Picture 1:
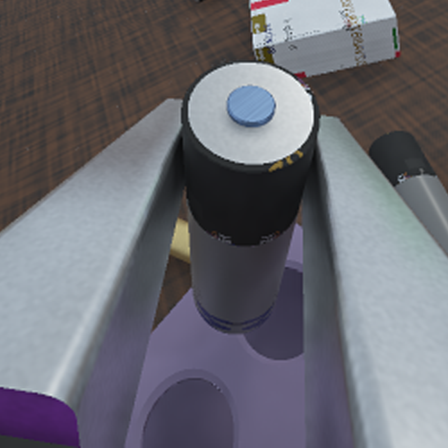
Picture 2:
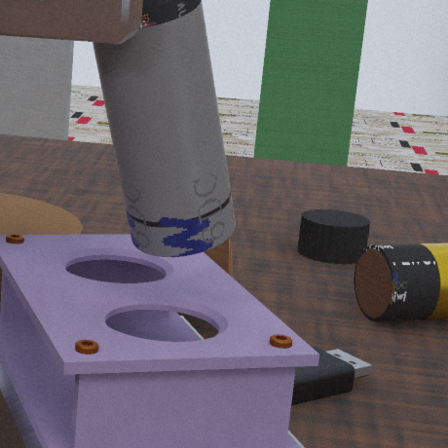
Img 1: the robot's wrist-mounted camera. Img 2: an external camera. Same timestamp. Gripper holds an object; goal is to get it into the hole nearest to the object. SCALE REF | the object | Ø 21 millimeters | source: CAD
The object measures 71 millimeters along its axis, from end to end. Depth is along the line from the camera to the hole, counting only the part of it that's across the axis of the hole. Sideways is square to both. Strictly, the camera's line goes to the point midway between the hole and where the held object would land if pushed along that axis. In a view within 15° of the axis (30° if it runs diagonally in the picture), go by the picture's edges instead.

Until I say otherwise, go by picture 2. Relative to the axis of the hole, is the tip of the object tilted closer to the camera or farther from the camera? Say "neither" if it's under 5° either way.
farther
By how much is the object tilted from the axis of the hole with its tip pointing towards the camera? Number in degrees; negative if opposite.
-13
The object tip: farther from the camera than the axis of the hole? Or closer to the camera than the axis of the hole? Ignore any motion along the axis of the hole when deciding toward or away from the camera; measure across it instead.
farther
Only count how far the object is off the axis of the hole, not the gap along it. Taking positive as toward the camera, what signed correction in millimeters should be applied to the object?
+7.4 mm
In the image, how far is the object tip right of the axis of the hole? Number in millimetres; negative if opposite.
+2.7
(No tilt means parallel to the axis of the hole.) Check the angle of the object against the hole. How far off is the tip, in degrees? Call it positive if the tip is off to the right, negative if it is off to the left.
+13°
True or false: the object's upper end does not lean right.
true
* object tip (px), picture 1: x=234, y=286
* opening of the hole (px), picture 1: x=280, y=308
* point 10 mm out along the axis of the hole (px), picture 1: x=271, y=290
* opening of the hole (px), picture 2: x=162, y=317
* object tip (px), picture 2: x=183, y=232
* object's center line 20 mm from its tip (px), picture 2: x=167, y=141
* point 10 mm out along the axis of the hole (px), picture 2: x=166, y=270
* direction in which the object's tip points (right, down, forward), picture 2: [0.20, 0.87, 0.46]
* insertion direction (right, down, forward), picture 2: [-0.06, 0.96, 0.28]
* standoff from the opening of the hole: 16.0 mm
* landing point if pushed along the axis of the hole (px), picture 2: x=176, y=307
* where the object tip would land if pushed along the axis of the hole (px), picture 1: x=251, y=315
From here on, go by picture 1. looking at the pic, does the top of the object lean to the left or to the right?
right
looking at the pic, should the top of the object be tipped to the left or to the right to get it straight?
left
